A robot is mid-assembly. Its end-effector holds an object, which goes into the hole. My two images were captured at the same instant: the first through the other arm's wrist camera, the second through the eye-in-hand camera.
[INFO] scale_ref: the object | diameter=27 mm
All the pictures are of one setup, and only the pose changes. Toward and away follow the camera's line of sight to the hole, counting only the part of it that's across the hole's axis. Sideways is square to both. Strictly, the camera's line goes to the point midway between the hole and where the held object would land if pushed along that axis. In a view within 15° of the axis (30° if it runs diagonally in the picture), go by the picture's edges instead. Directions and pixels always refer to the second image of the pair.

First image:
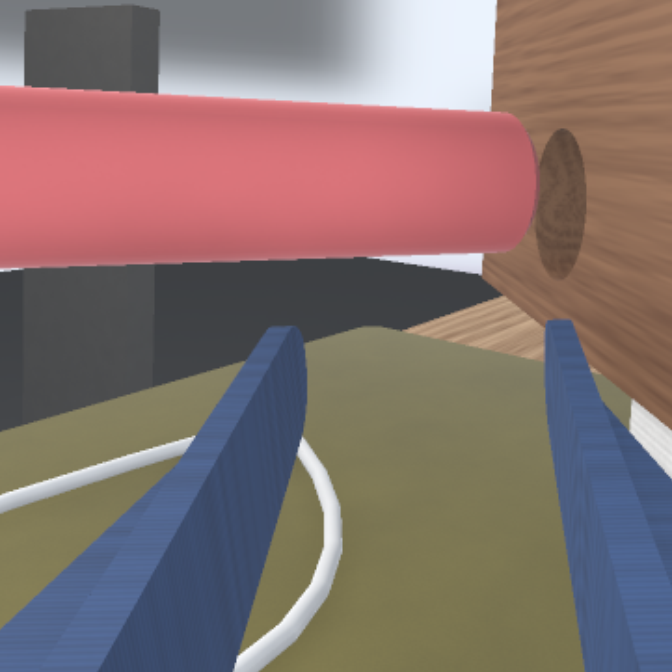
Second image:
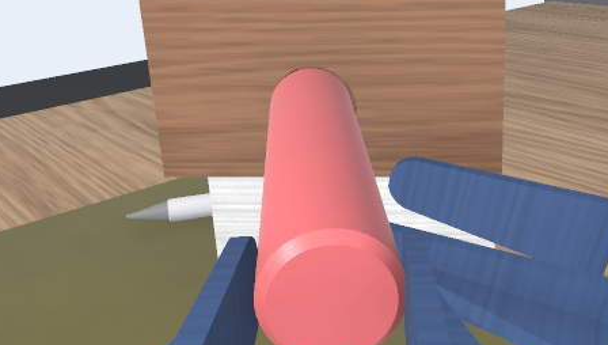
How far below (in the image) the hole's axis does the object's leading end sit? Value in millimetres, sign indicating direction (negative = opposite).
-4.1
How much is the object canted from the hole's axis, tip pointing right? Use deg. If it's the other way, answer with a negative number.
-12
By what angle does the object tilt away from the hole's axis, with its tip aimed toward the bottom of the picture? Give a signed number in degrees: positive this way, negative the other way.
0

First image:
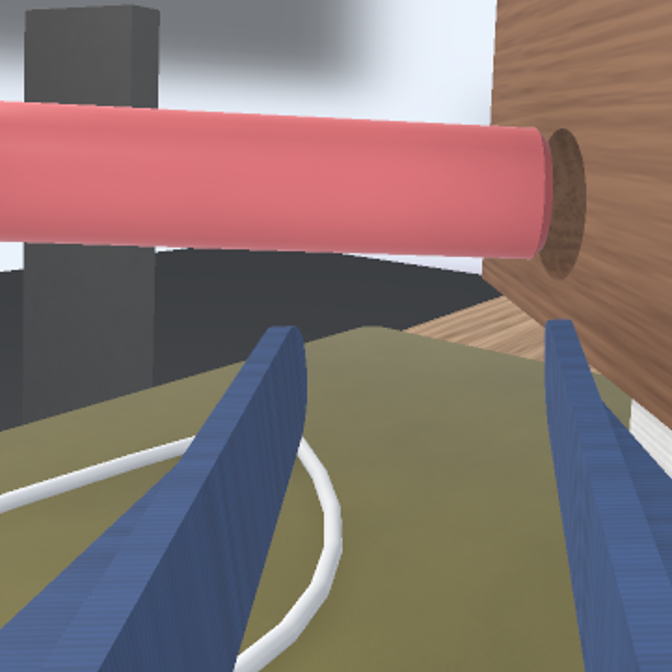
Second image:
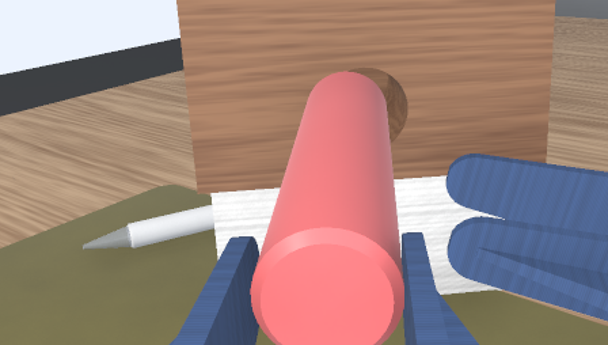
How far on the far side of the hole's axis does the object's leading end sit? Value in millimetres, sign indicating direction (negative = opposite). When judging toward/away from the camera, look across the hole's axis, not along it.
-3.4
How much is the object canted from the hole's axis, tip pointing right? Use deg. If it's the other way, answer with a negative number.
7

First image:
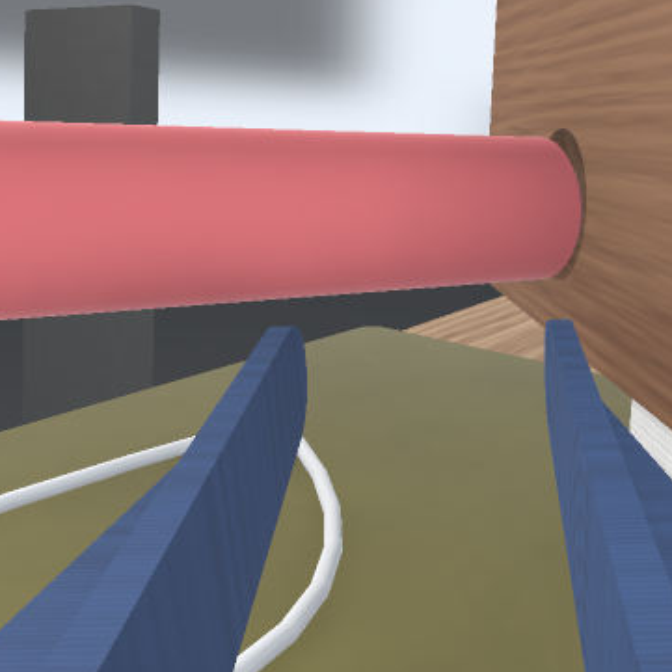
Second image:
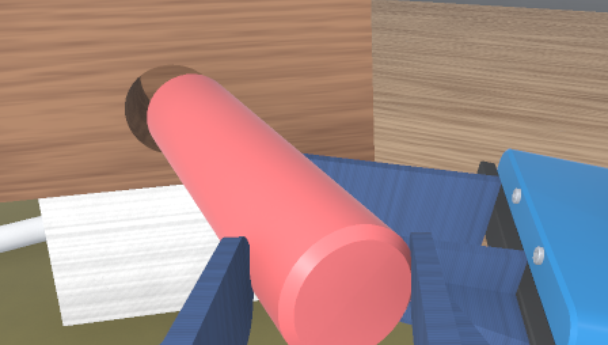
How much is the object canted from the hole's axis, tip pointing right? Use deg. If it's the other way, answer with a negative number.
-16

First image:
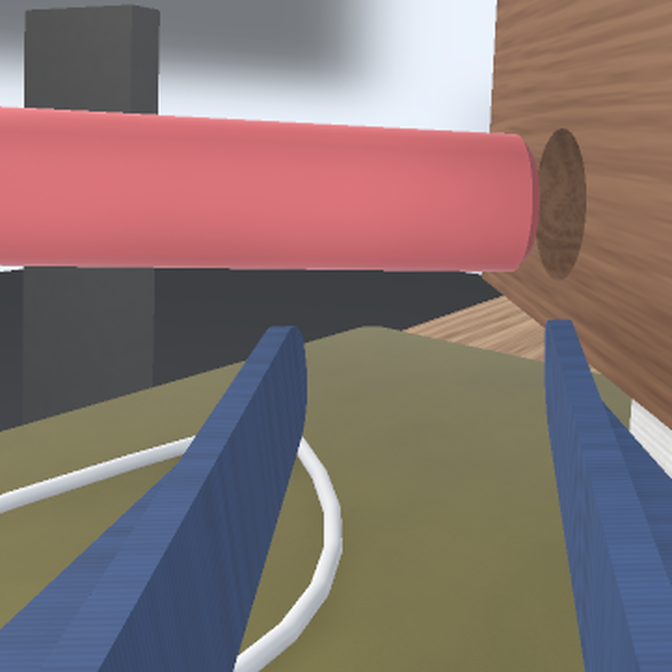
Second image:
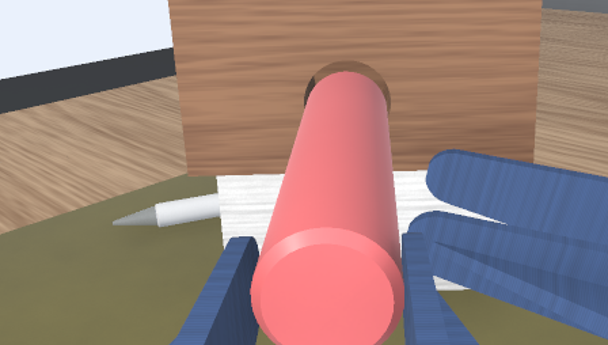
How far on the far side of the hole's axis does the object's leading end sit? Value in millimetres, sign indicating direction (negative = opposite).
0.0
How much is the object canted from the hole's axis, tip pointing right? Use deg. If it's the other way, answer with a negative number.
0
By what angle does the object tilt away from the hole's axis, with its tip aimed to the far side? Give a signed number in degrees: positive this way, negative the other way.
0

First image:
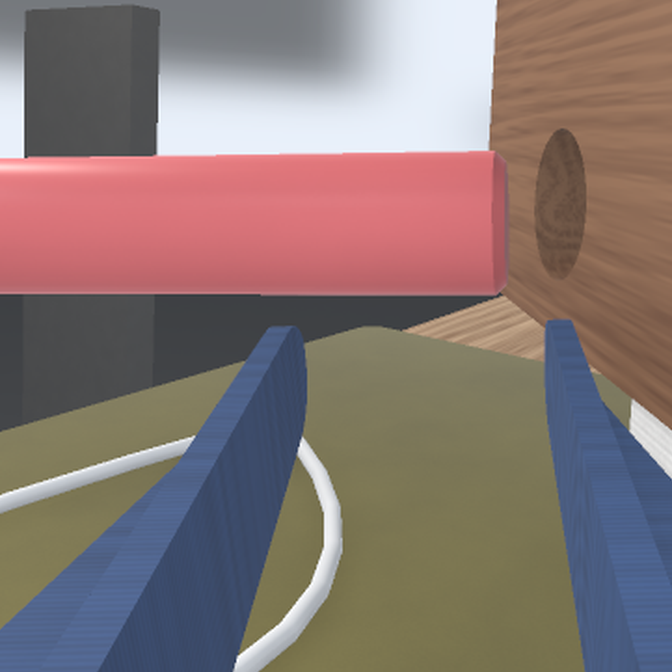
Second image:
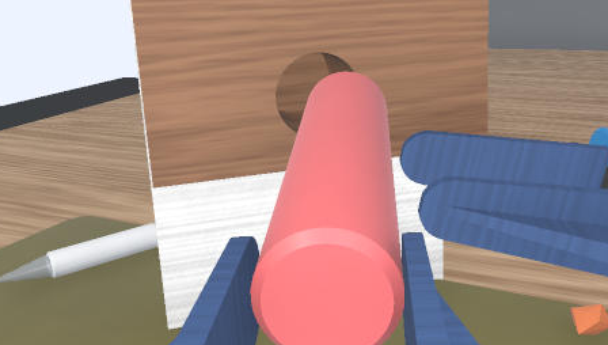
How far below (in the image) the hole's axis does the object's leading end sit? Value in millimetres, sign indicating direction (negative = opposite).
2.9
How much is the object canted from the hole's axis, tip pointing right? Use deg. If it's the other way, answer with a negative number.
18
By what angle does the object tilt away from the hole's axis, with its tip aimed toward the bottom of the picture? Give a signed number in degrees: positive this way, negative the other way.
-5

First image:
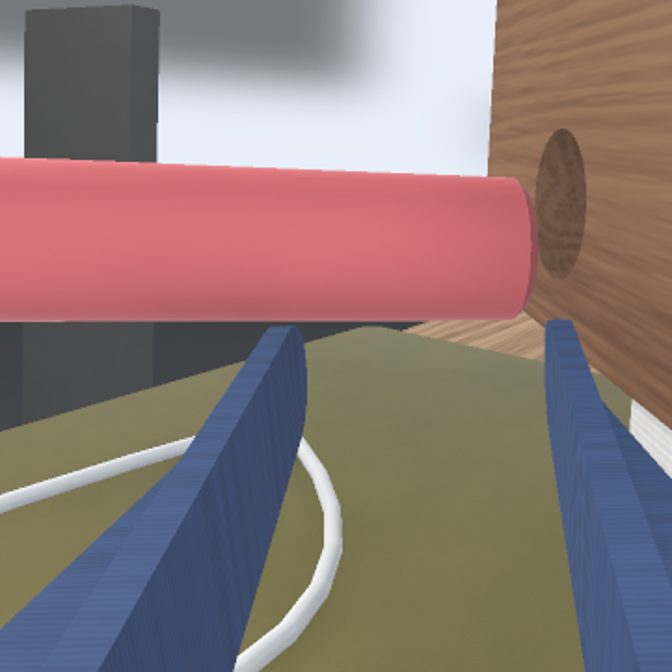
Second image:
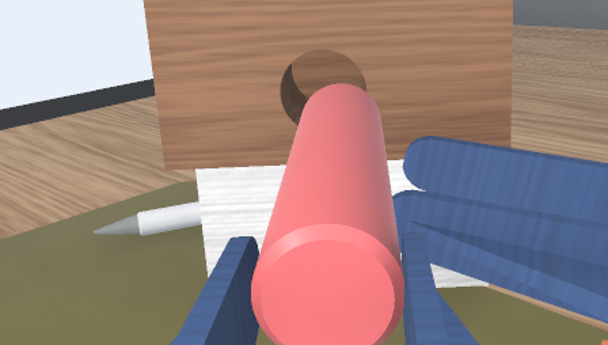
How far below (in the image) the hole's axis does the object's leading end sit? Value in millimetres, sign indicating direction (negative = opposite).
7.9
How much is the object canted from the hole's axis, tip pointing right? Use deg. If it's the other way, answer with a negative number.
0
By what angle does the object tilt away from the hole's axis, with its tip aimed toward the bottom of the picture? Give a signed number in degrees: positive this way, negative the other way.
0
